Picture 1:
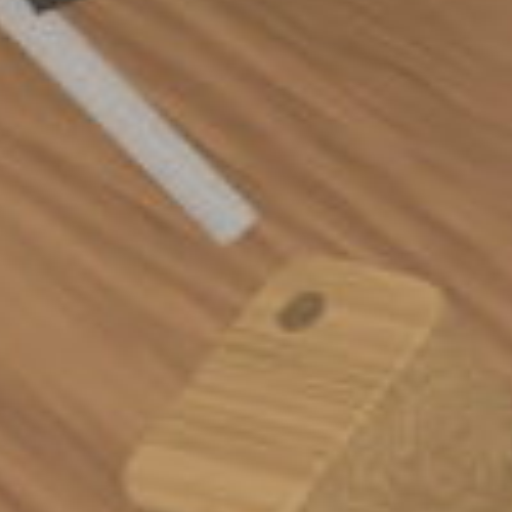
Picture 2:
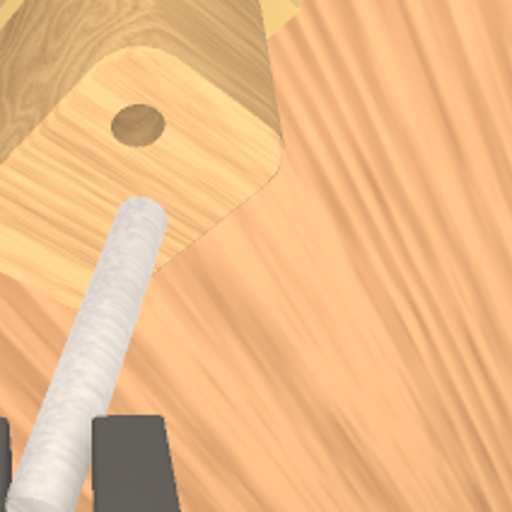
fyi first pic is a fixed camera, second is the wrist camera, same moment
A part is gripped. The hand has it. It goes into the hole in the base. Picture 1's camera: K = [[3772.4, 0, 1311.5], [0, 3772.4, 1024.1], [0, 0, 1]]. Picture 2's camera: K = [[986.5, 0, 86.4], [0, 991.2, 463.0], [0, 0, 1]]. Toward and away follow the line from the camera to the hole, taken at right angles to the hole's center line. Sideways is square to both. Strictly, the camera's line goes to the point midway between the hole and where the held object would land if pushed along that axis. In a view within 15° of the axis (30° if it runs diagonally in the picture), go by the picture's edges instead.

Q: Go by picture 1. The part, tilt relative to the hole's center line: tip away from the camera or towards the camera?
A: towards

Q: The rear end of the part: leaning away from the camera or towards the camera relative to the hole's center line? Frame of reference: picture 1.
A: away

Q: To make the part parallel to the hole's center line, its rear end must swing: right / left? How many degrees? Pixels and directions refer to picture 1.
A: right, 9°

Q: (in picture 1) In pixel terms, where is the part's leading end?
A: (237, 227)

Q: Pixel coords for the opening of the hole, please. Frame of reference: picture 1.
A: (301, 312)

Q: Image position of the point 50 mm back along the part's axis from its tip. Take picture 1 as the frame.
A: (19, 8)

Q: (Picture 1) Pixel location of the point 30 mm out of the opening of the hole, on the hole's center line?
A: (213, 191)

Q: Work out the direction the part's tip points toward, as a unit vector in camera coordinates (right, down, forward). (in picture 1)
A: [0.54, 0.59, 0.60]

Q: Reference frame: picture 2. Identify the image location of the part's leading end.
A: (142, 219)

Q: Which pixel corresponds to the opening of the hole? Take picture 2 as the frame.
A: (138, 126)

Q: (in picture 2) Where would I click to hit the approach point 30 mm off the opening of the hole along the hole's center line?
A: (146, 260)

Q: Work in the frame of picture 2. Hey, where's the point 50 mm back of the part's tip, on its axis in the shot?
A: (63, 439)

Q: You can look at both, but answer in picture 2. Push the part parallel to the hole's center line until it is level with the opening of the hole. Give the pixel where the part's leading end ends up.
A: (136, 126)

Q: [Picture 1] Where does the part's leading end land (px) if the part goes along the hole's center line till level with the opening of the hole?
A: (299, 312)
